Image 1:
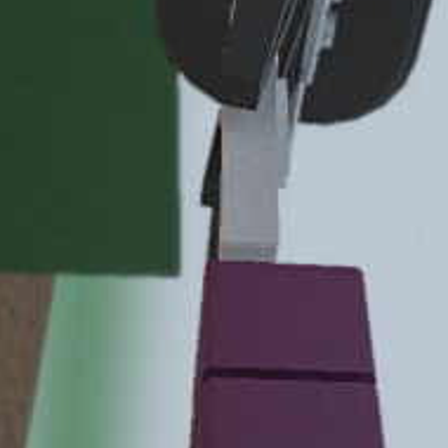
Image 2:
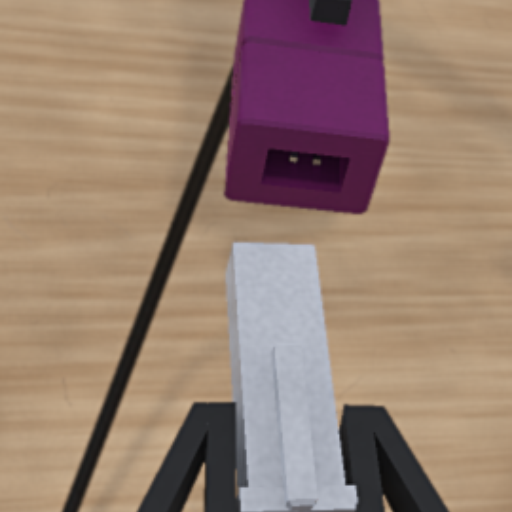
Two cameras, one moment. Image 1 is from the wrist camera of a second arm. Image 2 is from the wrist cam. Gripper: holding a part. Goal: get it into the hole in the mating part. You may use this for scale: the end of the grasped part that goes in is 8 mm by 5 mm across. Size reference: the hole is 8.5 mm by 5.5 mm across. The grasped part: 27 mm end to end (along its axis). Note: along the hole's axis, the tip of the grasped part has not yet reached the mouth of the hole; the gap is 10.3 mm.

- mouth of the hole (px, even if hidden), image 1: (275, 331)
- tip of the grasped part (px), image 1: (248, 275)
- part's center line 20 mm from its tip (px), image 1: (248, 128)
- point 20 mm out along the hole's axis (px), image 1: (269, 181)
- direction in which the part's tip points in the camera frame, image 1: [0.06, 0.63, -0.77]
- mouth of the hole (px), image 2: (305, 171)
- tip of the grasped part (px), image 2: (269, 257)
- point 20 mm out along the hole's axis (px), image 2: (304, 333)
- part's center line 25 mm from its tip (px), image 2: (292, 501)
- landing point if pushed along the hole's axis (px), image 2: (272, 179)
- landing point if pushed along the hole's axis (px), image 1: (249, 358)

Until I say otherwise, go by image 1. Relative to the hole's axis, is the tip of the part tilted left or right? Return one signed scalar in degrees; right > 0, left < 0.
-1

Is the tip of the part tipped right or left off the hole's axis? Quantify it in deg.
left, 1 degree

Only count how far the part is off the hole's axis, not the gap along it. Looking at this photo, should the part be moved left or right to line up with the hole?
It should be moved right.

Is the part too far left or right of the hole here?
left

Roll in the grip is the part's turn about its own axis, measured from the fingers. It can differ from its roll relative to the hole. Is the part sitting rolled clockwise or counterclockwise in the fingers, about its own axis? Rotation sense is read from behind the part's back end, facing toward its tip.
clockwise

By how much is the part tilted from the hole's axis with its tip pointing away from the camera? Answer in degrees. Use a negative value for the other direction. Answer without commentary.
6

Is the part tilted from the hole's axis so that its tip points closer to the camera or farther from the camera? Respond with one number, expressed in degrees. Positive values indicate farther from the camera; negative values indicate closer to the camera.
6

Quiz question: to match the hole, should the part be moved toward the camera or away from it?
Toward it

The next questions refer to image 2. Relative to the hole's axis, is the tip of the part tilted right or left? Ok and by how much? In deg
left, 6 degrees
